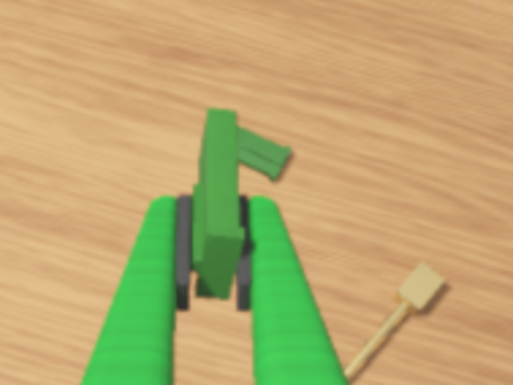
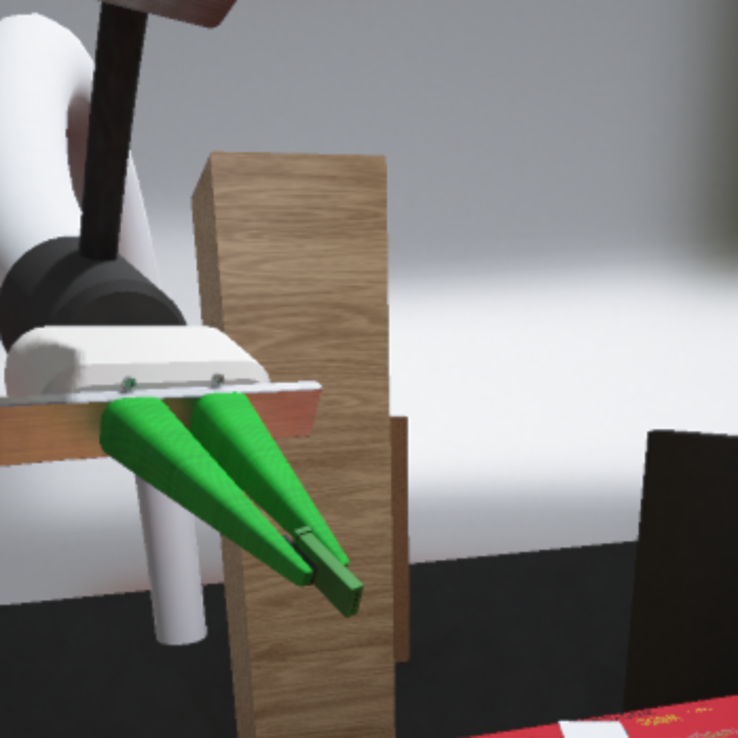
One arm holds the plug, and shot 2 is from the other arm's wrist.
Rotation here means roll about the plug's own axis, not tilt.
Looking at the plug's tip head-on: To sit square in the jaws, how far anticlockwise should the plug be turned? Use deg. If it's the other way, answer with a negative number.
-8

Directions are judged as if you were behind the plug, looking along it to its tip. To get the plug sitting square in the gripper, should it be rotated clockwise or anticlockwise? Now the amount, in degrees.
8 deg anticlockwise

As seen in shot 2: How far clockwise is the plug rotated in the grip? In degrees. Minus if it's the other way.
-8

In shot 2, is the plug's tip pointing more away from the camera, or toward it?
toward
